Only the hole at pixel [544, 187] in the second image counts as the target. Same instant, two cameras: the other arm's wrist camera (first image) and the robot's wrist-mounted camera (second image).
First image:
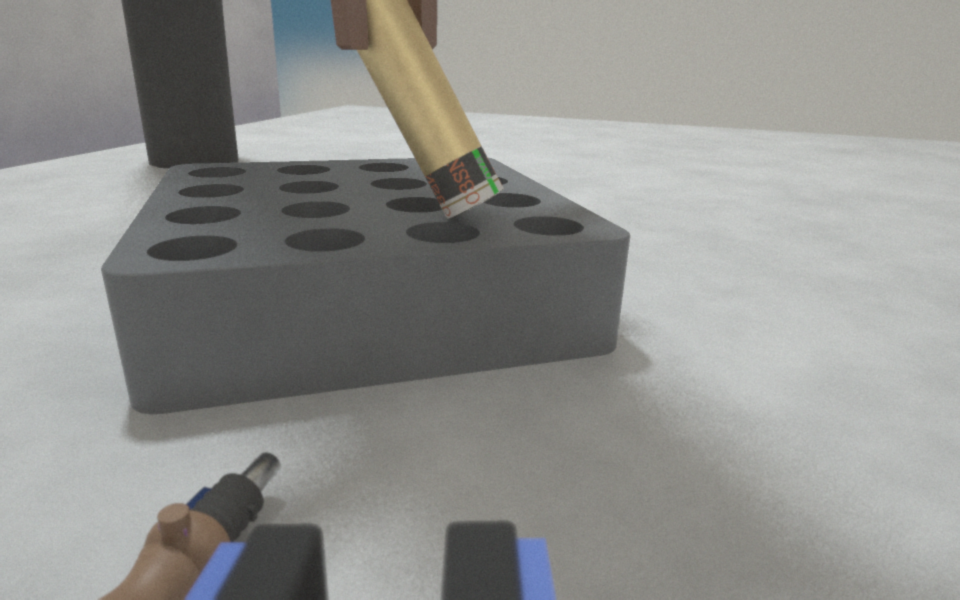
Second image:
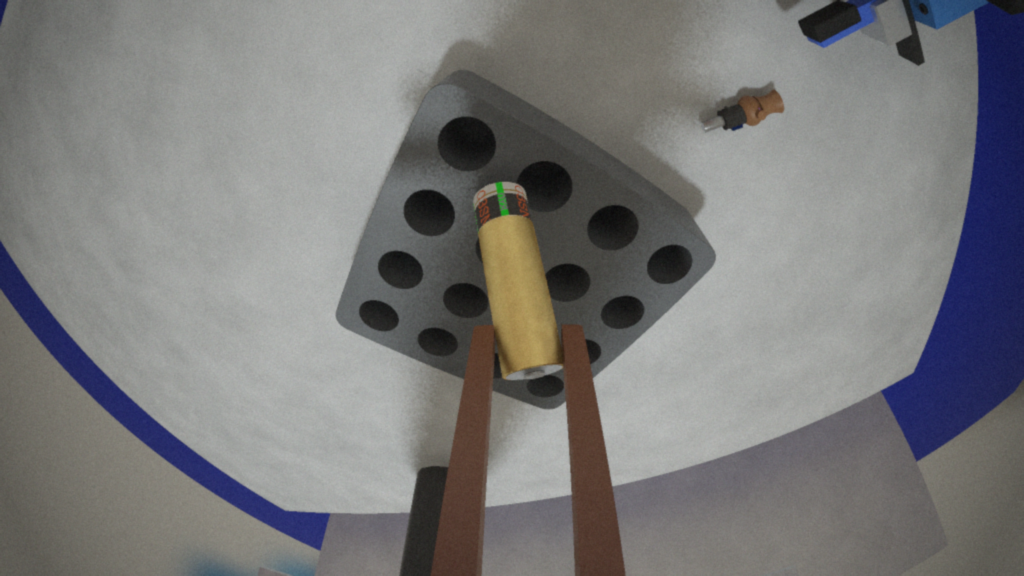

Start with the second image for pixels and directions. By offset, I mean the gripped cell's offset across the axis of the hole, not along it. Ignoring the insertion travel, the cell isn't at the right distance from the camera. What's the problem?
It's too far from the camera.

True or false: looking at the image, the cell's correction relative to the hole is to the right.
True

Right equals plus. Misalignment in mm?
-18 mm

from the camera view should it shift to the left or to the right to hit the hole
to the right

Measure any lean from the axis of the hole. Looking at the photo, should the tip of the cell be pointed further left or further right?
It should be pointed further right.

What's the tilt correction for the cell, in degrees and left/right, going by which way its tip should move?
13° right

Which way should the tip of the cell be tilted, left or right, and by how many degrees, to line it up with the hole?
Right, 13 degrees

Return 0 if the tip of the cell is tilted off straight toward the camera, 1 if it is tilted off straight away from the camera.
0
